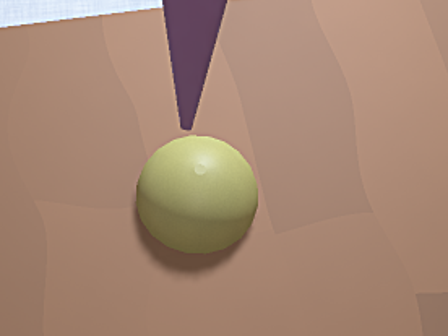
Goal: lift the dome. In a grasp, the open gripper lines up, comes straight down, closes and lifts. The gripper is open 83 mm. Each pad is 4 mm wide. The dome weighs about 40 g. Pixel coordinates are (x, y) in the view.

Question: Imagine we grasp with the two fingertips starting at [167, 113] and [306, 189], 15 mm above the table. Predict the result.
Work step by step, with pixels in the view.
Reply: Way in: clear.
The fingers overlap it by 5 mm from their tips.
They only catch its edge, so the first finger pushes it aside.
Answer: A finger catches its edge, and pushes it aside.
